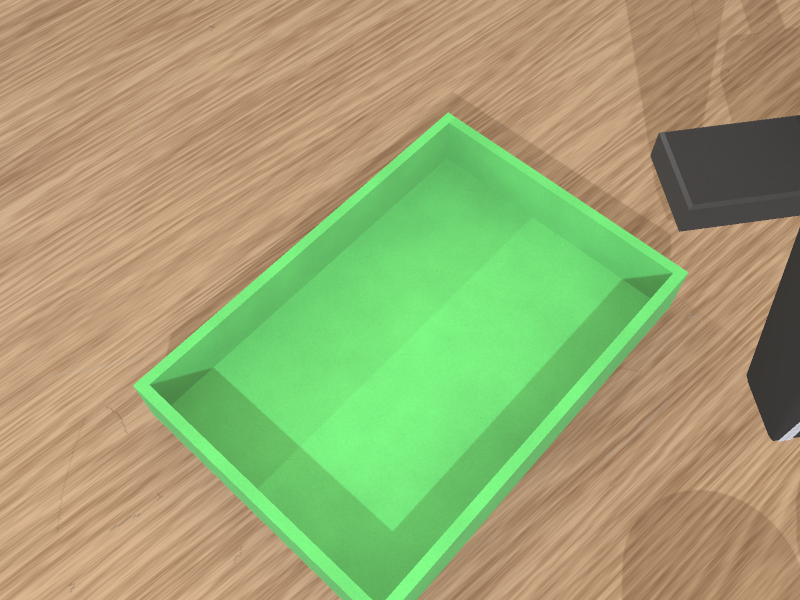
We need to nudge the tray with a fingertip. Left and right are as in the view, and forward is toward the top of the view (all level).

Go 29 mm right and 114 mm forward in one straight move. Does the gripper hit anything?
No
